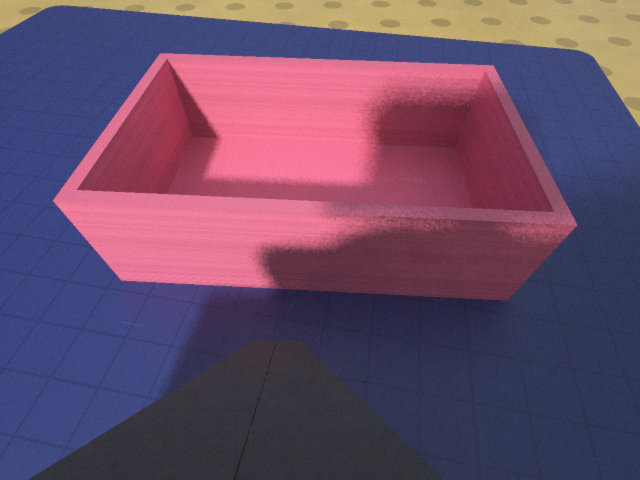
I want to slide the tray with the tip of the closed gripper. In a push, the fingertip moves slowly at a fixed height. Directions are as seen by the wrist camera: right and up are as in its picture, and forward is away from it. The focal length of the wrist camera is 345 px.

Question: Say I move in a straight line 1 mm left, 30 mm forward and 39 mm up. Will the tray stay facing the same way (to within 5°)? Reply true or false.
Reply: false

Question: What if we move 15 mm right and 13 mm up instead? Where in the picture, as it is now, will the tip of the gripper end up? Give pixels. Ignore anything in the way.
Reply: (331, 311)

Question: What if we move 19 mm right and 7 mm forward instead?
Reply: (345, 350)

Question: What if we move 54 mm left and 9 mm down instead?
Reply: (77, 391)
